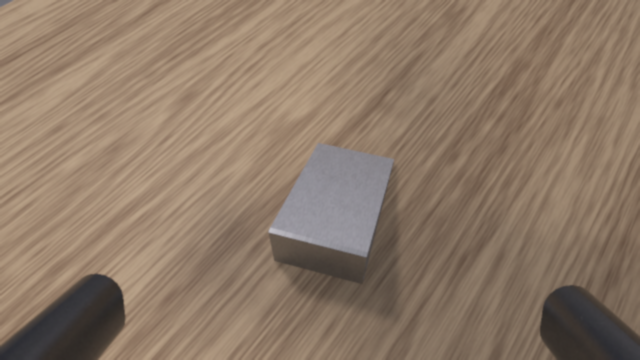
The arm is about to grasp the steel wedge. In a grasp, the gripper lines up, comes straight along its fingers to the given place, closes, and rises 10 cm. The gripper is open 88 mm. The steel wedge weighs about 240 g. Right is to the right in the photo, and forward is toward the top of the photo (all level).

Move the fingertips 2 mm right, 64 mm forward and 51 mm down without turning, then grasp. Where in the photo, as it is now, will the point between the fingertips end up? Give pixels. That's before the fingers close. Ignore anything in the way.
[332, 196]

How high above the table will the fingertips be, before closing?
24 mm

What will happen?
A finger catches its edge, and pushes it aside.

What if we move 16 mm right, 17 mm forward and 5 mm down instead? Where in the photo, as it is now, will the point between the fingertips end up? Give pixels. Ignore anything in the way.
[396, 249]

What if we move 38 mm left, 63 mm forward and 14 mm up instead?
[185, 65]
